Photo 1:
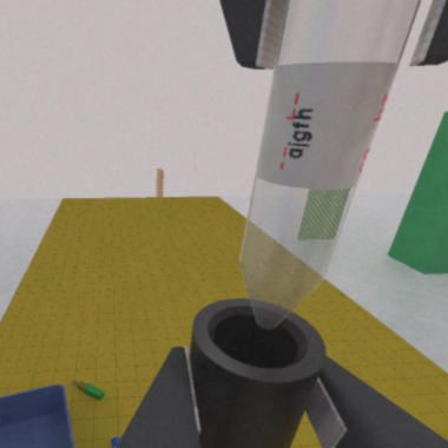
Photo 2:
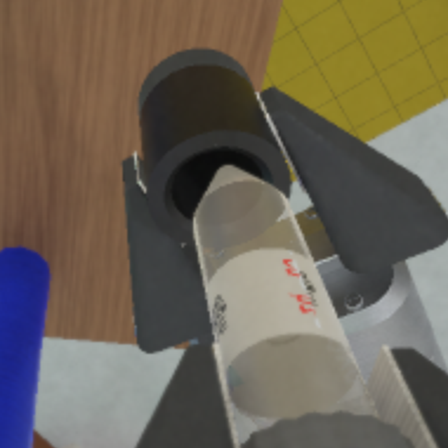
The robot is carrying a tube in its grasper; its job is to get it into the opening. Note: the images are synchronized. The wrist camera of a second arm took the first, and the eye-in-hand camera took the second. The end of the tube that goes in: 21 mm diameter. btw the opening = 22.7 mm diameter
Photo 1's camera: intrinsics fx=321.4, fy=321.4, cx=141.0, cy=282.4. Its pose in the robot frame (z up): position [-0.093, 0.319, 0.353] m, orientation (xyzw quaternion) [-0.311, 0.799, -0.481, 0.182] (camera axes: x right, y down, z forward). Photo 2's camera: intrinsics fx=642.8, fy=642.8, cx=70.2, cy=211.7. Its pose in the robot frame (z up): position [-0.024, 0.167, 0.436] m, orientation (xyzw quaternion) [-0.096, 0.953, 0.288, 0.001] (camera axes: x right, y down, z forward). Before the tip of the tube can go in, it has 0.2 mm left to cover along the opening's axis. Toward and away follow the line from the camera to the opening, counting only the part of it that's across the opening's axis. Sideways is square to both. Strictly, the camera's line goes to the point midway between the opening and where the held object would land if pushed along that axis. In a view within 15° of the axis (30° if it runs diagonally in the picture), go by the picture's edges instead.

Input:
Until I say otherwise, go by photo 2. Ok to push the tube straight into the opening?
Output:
Not yet. Shift the tube 0.003 m left and 0.005 m away from the camera. Then push it straight in.

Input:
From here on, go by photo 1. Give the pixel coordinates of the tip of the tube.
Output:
x=266, y=323

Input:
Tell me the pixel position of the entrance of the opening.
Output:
x=255, y=333

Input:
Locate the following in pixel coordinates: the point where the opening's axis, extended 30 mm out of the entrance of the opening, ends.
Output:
x=279, y=232

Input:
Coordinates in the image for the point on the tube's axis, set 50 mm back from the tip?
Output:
x=314, y=135

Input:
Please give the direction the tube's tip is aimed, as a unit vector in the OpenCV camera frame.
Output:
[-0.01, 0.86, 0.51]

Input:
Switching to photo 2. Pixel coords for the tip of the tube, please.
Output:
x=227, y=174

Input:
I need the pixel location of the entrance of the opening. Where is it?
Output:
x=218, y=193

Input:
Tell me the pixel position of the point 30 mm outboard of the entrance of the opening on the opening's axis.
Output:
x=239, y=274

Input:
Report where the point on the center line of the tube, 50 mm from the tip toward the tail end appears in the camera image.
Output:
x=273, y=324

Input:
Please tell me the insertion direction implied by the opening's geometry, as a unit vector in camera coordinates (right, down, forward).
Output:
[0.04, -0.58, 0.81]

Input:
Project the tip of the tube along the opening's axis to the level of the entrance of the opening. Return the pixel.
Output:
x=227, y=174

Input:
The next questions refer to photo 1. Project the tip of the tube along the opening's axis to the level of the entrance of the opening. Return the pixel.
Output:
x=266, y=324
